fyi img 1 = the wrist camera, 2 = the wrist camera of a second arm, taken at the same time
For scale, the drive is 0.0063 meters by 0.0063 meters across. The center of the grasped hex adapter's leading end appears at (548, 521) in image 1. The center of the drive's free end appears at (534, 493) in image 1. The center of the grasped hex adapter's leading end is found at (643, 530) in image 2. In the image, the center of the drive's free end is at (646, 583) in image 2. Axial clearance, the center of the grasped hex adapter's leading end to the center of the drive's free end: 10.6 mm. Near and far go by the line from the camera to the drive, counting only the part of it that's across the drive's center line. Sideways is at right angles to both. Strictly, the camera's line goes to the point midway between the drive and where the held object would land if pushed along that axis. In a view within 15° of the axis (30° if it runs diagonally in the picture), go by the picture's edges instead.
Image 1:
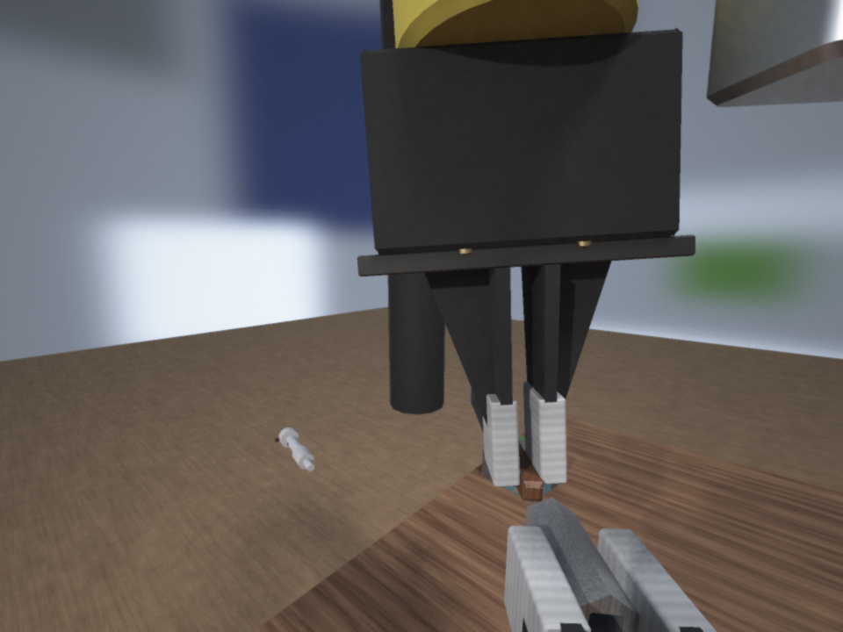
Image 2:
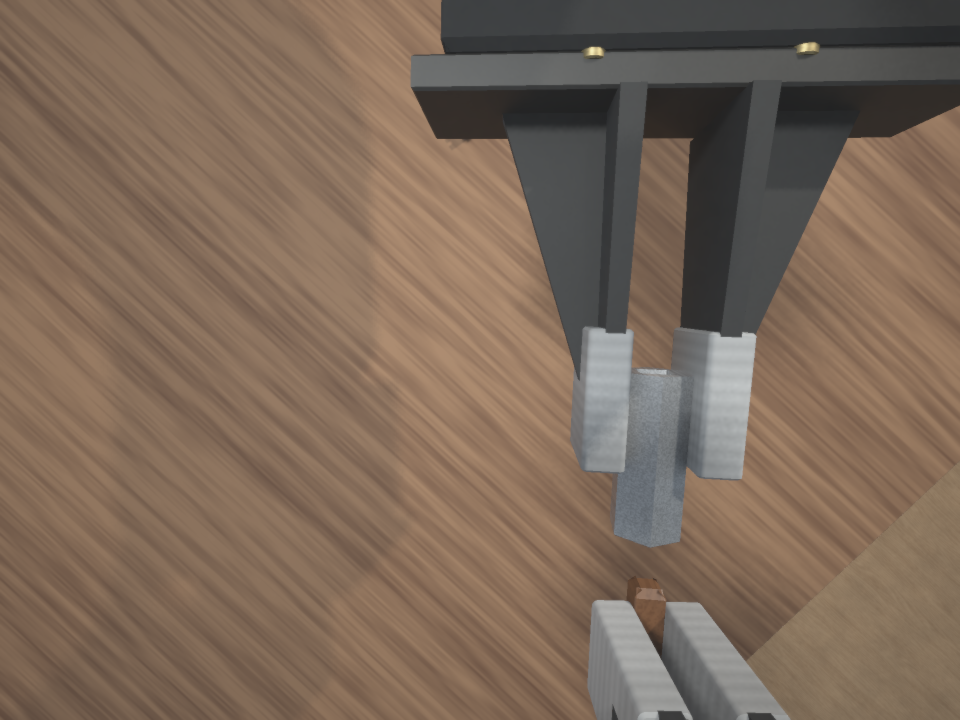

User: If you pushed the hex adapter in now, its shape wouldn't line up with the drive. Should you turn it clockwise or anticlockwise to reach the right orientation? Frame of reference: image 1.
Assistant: Turn it anticlockwise.

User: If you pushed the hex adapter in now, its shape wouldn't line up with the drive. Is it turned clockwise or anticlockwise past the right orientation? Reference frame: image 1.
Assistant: It's turned clockwise past it.

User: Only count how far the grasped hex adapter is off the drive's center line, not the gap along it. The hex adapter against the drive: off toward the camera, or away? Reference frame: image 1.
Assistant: away

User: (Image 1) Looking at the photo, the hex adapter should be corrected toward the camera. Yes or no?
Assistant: Yes

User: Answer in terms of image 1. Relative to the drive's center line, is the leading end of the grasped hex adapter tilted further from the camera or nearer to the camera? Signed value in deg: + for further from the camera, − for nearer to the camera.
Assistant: 0.0
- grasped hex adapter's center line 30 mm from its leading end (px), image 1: (595, 613)
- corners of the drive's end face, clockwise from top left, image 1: (526, 485), (543, 485), (542, 501), (525, 501)
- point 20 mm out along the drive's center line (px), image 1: (556, 536)
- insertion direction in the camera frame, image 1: [0.00, -0.10, 1.00]
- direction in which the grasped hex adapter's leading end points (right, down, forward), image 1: [0.00, -0.10, 1.00]
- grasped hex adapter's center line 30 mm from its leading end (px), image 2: (653, 390)
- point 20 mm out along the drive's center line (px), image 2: (654, 492)
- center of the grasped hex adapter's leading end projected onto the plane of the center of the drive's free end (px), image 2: (639, 577)
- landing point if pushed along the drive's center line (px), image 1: (536, 500)
